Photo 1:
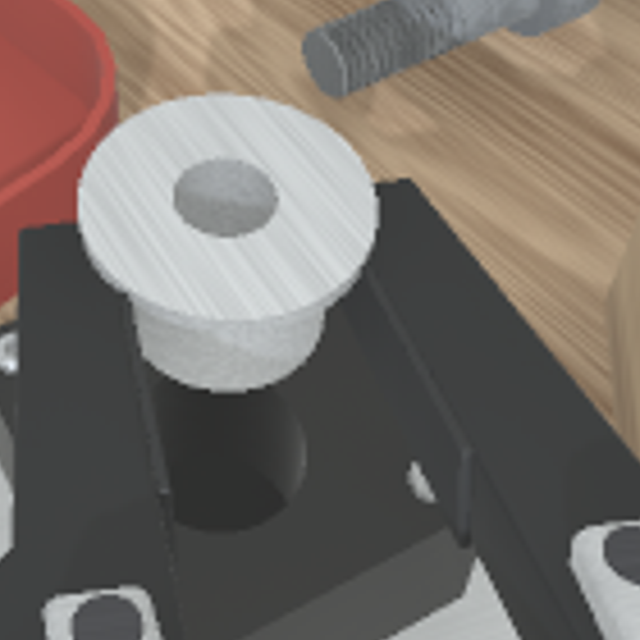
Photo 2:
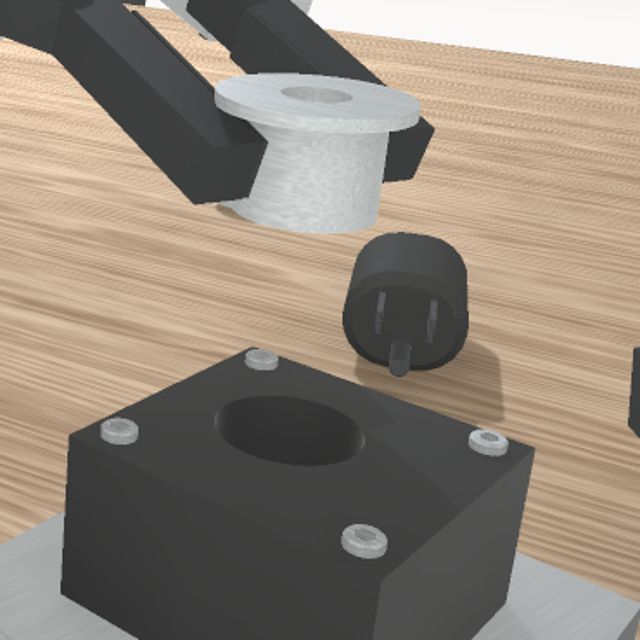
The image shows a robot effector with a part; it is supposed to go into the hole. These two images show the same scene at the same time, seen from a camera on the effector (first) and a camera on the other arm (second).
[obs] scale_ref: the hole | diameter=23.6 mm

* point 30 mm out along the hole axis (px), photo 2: [310, 249]
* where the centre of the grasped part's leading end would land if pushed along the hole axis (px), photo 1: [218, 463]
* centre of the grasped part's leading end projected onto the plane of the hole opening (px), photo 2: [278, 421]
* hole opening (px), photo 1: [214, 445]
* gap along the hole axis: 35.5 mm
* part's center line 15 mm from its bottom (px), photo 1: [224, 213]
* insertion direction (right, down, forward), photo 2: [-0.05, 0.95, 0.31]
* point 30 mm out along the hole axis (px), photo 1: [216, 312]
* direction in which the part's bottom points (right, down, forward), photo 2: [-0.05, 0.94, 0.33]
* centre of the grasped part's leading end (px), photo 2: [302, 209]
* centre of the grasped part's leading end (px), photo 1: [221, 303]
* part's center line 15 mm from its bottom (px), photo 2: [314, 112]
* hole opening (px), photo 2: [288, 428]
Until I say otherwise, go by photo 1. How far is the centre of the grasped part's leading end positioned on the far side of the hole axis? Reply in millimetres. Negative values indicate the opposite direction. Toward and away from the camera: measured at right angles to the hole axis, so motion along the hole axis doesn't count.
-2.6
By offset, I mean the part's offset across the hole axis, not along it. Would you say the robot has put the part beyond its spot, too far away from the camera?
No
